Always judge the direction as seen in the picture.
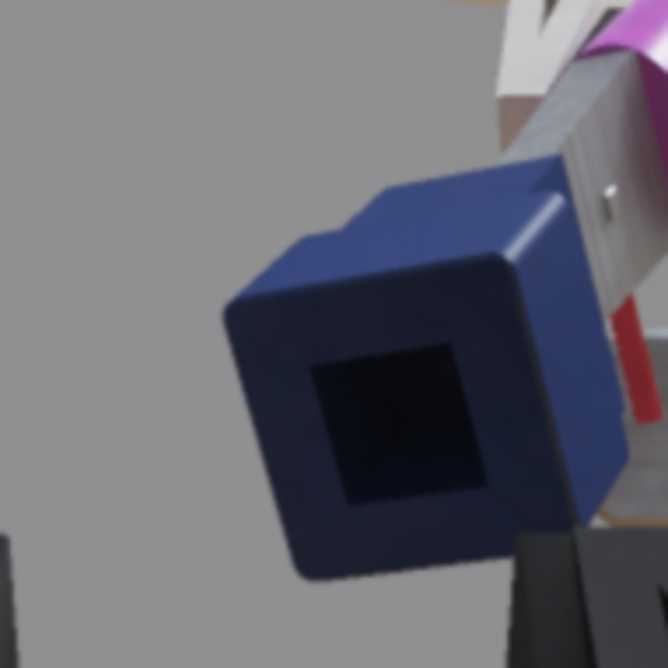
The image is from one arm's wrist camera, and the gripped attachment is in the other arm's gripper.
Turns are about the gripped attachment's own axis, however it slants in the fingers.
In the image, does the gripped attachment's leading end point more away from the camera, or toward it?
Toward
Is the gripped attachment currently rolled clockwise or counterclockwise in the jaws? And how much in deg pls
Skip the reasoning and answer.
Counterclockwise, 10.9 deg
